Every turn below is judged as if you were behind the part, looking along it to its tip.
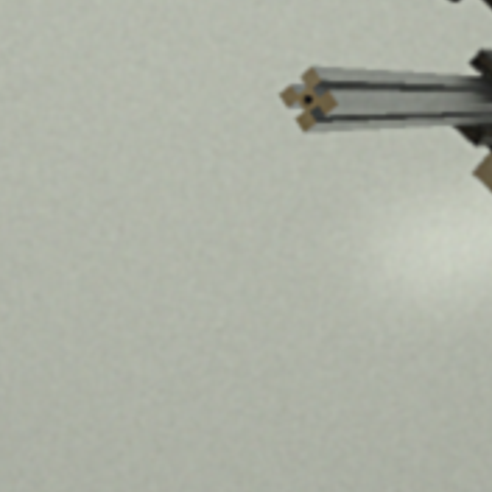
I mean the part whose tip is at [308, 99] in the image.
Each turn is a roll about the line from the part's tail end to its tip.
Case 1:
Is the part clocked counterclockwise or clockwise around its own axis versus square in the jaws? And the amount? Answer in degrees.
Counterclockwise, 12 degrees
